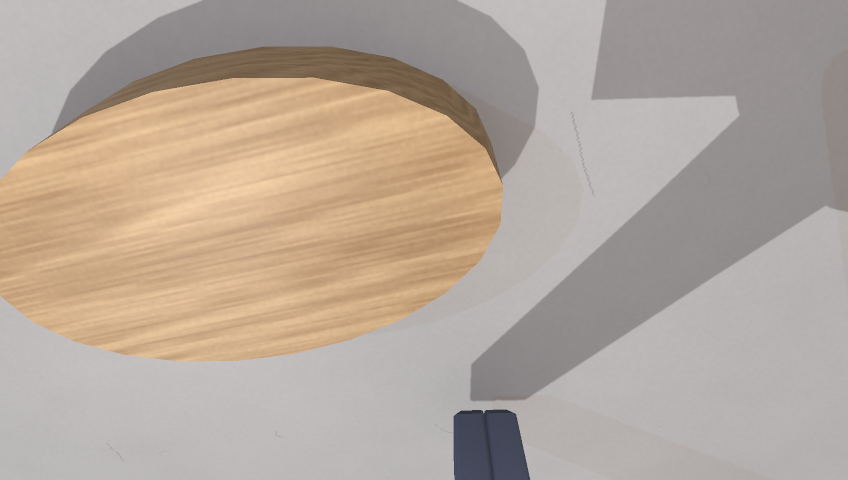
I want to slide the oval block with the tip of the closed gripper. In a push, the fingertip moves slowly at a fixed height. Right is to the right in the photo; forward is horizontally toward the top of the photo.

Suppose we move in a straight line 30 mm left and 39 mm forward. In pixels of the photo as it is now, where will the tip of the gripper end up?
[309, 272]

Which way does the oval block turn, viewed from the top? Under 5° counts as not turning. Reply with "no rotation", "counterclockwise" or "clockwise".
no rotation
